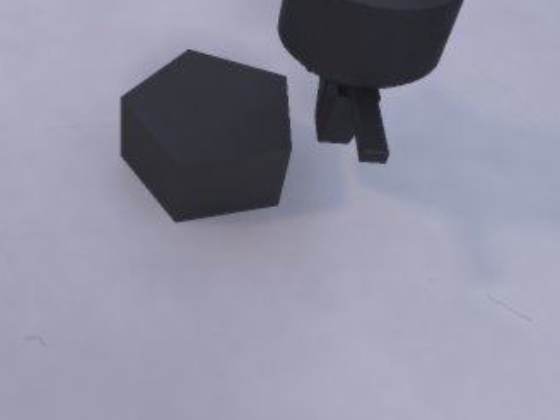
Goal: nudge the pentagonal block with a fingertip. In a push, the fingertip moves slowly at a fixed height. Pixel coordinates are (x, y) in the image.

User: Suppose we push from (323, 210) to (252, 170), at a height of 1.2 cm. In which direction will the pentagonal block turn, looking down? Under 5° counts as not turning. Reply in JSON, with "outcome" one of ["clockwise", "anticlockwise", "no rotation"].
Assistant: {"outcome": "no rotation"}
